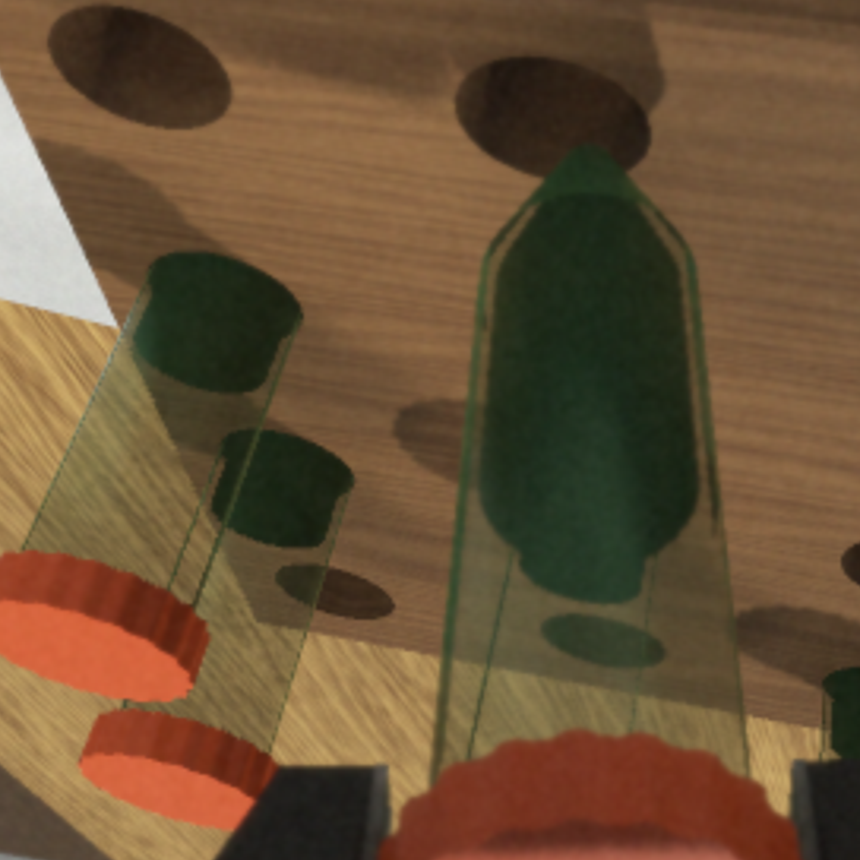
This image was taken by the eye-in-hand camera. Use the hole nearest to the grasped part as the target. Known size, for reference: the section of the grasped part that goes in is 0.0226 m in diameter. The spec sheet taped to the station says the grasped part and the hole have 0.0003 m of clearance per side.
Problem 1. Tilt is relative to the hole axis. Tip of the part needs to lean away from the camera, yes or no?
No
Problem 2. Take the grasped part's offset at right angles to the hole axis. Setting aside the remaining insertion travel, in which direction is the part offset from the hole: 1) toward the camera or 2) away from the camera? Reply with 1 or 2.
2
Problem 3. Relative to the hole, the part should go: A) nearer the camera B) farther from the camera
A
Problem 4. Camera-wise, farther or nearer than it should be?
Farther
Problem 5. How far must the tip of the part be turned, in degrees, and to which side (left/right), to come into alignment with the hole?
7 degrees, right
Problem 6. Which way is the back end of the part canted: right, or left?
It's canted right.
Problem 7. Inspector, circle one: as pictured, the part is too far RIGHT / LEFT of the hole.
Right
